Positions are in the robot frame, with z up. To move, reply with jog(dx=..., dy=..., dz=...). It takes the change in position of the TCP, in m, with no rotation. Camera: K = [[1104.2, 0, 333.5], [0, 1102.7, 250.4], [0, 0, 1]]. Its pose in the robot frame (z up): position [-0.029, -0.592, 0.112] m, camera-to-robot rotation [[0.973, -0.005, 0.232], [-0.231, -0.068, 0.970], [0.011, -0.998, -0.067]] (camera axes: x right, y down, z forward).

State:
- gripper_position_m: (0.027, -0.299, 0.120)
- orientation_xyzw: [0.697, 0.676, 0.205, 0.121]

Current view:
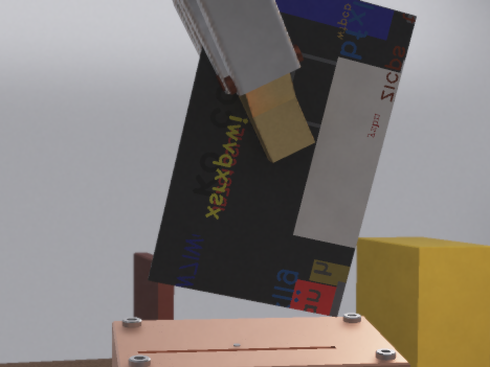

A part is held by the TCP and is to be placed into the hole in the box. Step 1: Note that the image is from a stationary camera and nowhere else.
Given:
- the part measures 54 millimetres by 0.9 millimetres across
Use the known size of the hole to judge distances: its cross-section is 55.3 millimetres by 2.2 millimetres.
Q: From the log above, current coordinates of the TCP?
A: (0.027, -0.299, 0.120)
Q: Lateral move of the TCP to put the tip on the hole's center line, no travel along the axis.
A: jog(dx=-0.001, dy=0.000, dz=0.000)
